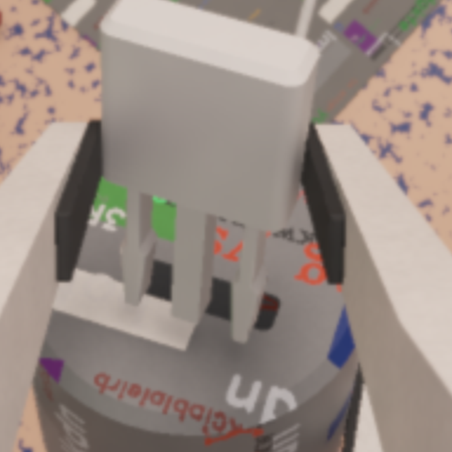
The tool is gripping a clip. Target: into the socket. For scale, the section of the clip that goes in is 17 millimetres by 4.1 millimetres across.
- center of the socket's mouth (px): (206, 294)
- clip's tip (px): (190, 310)
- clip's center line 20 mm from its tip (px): (198, 193)
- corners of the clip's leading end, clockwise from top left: (137, 278), (256, 318), (245, 343), (124, 303)
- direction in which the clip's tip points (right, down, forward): [-0.05, 0.74, 0.68]
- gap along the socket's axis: 5.4 mm
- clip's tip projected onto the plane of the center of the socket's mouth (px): (190, 333)
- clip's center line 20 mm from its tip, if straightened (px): (190, 211)
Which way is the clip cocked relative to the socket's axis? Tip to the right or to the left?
left
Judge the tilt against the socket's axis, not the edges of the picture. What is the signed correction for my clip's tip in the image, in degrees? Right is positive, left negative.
2°
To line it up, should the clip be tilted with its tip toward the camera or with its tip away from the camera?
Tilt it 7° with its tip away from the camera.
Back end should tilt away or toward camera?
toward
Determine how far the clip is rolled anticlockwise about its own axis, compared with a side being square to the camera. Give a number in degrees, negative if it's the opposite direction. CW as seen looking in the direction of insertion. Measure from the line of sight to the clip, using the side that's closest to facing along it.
-18
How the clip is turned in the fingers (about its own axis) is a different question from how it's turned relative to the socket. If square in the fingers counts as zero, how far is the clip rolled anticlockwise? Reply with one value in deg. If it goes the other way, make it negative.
-21
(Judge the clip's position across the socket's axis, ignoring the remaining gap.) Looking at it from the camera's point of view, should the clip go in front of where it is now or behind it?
behind
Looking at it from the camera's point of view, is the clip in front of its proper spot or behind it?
front
